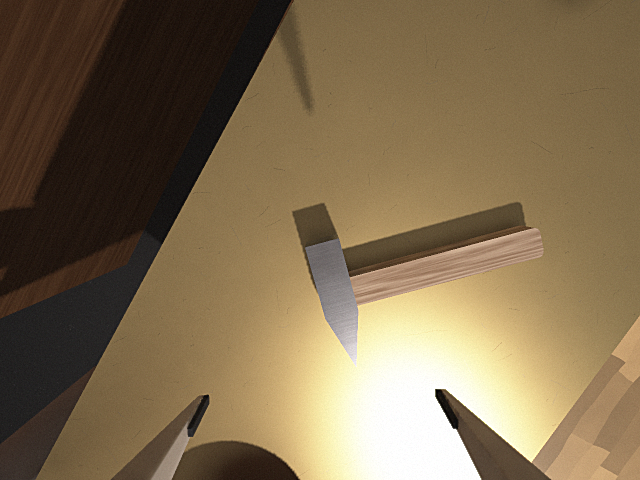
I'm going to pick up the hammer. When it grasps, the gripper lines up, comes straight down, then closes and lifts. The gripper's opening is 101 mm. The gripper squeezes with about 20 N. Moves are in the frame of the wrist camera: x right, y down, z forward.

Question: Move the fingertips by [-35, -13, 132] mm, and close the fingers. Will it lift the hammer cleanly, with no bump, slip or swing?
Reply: No.

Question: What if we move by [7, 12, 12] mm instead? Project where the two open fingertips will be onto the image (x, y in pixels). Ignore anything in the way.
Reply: [231, 413] and [442, 407]

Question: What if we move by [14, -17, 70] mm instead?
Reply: [263, 326] and [423, 321]

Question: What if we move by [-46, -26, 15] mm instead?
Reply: [125, 331] and [331, 325]

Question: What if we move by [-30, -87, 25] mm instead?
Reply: [164, 209] and [361, 204]
